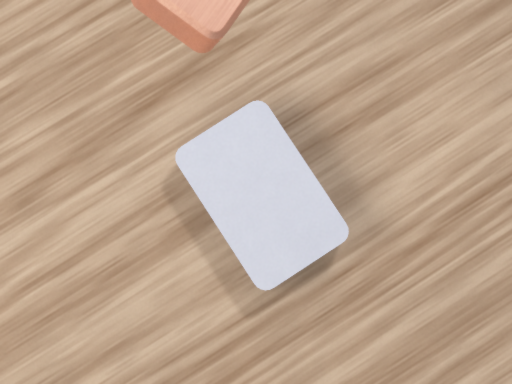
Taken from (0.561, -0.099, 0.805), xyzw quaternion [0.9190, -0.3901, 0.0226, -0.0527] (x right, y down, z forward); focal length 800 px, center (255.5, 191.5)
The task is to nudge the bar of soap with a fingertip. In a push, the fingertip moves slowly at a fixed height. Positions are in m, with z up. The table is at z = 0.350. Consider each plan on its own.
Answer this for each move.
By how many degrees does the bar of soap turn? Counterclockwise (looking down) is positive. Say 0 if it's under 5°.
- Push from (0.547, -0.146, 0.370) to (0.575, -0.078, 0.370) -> -11
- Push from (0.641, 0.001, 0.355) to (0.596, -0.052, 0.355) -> 14
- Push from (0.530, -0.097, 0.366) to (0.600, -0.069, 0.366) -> 24
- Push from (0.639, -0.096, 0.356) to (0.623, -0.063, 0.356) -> 16
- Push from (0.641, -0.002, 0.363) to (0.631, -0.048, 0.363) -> -12
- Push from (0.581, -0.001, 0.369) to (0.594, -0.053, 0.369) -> 0
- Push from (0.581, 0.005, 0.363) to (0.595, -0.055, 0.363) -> 0
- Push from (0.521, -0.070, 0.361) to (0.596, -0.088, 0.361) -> 36
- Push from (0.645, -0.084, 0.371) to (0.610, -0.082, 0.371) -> -18
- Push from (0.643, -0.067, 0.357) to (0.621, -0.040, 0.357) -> 25
